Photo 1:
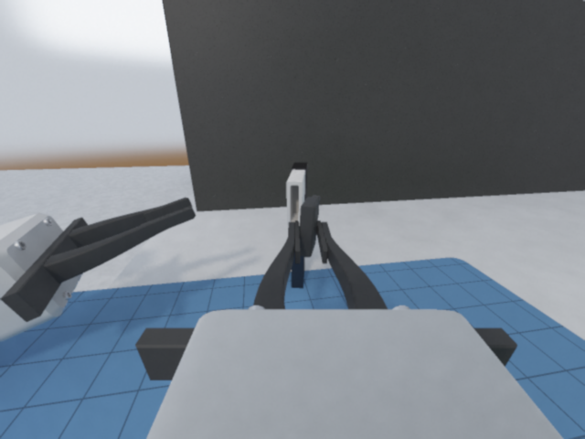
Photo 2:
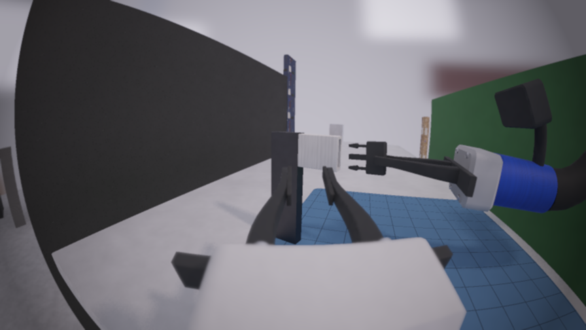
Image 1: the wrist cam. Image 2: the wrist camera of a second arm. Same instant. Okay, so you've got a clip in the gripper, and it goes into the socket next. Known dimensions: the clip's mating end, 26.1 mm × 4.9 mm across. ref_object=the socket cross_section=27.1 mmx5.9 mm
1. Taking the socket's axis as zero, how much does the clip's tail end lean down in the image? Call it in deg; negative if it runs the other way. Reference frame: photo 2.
-3
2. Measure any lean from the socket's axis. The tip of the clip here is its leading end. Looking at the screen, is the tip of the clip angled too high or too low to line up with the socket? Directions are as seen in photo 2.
Too low
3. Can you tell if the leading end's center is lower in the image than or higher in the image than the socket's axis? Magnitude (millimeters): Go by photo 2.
1 mm lower
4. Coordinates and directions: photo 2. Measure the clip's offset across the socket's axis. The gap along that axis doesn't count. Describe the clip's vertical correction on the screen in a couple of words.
Move it up
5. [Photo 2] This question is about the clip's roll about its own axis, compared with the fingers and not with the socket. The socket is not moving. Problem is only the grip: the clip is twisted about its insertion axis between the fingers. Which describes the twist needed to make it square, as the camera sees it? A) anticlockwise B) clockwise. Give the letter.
A
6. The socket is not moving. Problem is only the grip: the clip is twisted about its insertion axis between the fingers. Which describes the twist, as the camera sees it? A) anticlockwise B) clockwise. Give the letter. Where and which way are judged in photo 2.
B
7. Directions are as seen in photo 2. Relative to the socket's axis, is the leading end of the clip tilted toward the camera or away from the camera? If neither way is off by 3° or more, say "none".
away
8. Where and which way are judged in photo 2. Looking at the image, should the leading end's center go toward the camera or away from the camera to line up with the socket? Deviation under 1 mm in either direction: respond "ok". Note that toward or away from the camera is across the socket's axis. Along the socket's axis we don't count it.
toward
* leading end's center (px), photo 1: x=315, y=212
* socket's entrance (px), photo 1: x=294, y=204
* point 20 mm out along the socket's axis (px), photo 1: x=291, y=215
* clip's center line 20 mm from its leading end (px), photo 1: x=310, y=222
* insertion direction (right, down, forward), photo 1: [0.09, -0.39, 0.92]
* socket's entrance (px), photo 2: x=339, y=153
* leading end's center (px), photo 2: x=349, y=156
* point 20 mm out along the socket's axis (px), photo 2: x=360, y=156
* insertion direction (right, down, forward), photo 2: [-0.84, -0.12, 0.52]
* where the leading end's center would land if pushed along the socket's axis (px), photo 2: x=344, y=155
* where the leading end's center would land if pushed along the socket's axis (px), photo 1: x=315, y=209
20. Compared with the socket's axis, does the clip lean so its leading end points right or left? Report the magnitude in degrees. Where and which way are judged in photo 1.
8° right
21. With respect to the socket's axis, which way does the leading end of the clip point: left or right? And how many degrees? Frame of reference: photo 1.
8° right
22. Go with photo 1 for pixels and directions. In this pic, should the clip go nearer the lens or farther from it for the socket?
Nearer
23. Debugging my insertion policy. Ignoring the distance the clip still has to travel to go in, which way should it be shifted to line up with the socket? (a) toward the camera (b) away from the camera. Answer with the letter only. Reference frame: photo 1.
a
